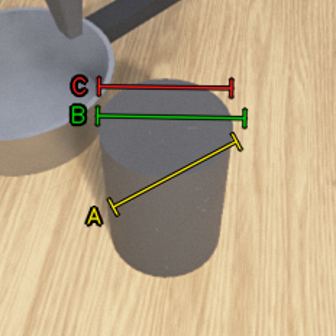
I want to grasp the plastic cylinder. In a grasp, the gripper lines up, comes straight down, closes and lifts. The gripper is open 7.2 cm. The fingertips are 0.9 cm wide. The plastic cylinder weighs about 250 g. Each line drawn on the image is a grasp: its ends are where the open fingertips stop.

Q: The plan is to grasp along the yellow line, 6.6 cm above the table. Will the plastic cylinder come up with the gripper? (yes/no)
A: yes
